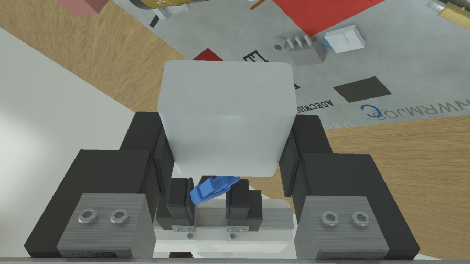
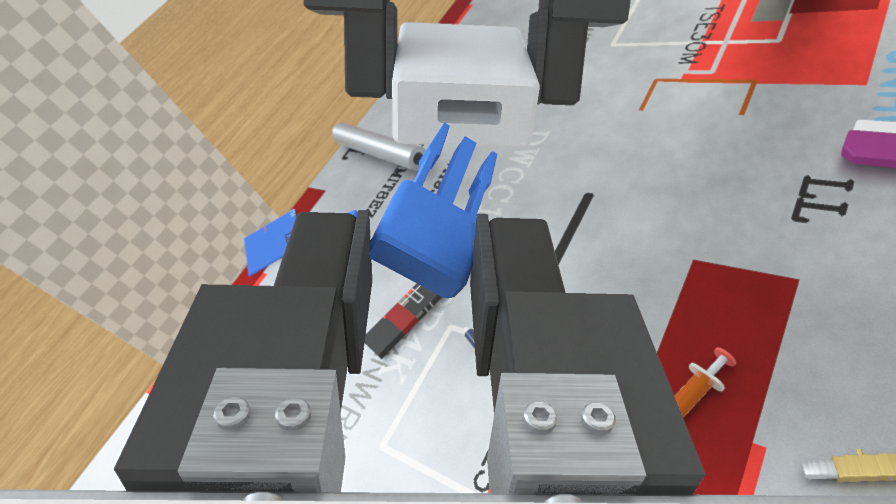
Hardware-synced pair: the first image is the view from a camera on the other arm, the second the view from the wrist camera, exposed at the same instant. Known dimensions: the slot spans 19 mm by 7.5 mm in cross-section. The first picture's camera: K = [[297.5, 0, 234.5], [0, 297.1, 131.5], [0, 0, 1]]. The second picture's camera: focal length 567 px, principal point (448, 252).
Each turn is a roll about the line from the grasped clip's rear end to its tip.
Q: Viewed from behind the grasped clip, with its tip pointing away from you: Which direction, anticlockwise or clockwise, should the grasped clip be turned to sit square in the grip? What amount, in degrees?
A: anticlockwise, 23°

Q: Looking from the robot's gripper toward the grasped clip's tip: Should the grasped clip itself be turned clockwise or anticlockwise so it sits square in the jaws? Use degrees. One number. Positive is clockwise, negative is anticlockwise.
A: -23

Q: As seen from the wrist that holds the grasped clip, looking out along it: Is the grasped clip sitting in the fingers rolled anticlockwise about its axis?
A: no
